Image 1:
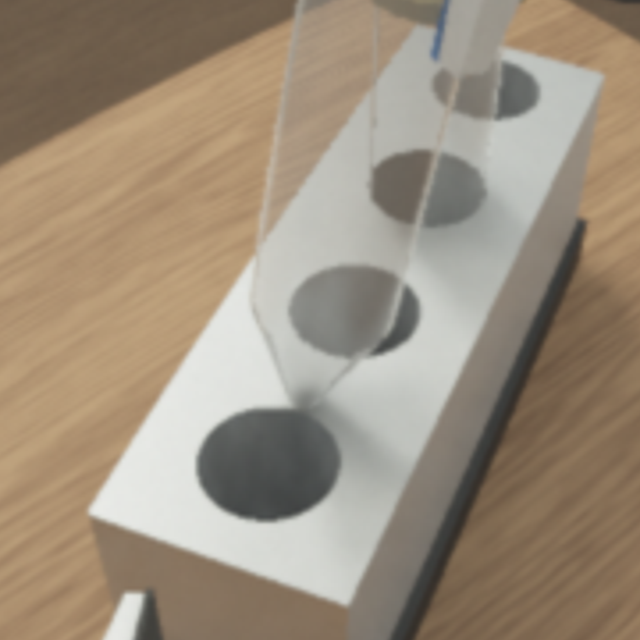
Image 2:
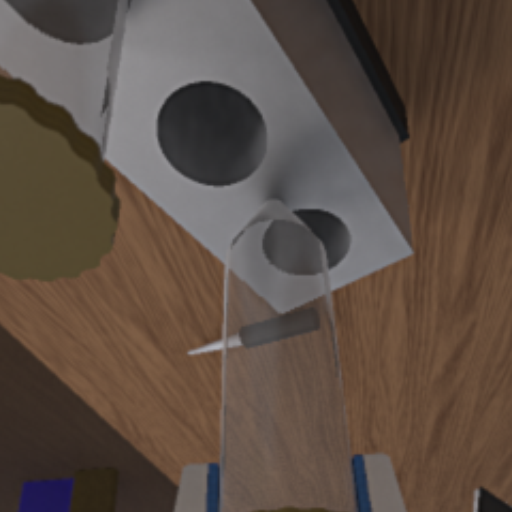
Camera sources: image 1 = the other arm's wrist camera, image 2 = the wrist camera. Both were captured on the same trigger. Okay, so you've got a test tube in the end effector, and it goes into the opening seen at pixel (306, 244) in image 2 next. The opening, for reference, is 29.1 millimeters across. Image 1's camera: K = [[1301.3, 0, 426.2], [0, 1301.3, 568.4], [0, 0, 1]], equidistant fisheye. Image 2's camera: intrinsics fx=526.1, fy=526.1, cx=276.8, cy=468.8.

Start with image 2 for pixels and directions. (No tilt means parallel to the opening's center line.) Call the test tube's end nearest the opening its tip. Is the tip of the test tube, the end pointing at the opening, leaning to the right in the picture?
No

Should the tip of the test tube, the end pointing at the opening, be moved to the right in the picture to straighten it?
Yes

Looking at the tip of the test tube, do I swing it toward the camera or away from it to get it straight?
Toward

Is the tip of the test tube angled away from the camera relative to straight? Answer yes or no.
yes

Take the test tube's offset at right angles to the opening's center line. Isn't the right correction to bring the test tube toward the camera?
No

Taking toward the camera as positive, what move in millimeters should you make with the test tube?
-15.1 mm
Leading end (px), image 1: [303, 395]
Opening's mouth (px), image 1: [267, 462]
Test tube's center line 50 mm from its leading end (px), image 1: [343, 203]
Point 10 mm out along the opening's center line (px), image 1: [265, 430]
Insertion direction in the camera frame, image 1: [-0.06, 0.54, 0.84]
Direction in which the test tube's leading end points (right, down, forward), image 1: [-0.21, 0.59, 0.78]
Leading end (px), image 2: [273, 210]
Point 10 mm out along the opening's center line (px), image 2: [307, 268]
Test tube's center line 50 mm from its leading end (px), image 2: [279, 330]
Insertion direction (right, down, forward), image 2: [-0.01, -0.93, 0.36]
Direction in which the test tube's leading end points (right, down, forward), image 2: [-0.03, -0.86, 0.51]
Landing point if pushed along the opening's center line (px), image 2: [273, 208]
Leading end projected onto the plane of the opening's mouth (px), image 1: [303, 397]

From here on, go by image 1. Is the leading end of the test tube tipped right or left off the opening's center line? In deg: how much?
Left, 9 degrees

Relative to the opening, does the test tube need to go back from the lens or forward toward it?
Forward toward the lens, 16.5 mm.

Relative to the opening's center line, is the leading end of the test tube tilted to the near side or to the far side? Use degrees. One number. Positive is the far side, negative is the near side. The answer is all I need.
-3
